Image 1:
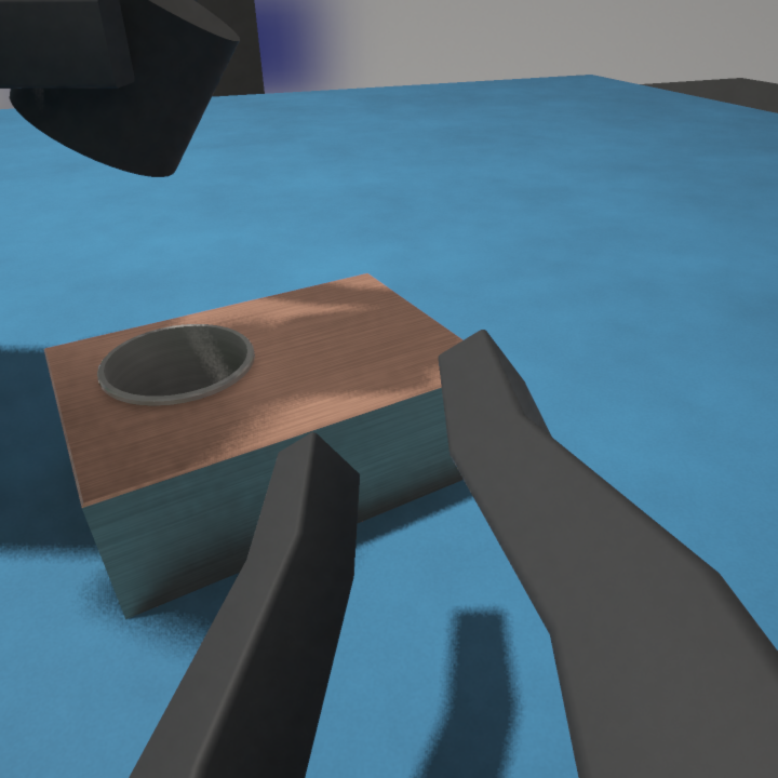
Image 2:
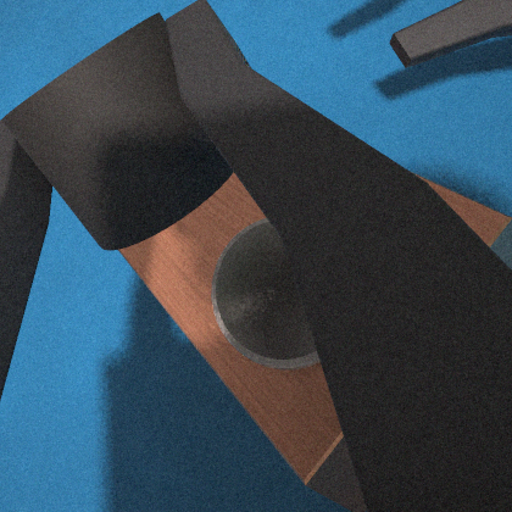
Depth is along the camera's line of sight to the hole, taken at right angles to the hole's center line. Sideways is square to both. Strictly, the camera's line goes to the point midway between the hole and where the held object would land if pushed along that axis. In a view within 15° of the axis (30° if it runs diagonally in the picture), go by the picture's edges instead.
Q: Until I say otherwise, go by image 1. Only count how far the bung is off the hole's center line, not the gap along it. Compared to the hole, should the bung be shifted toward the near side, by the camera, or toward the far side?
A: Toward the near side, 2.5 mm.
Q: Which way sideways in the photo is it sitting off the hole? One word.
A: left
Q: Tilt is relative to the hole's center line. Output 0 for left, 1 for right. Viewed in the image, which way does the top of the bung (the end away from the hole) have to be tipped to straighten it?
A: 0
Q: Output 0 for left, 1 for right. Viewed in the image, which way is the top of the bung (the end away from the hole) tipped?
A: 1
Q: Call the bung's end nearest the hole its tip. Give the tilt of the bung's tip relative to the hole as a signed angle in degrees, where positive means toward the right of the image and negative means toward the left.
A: -30°
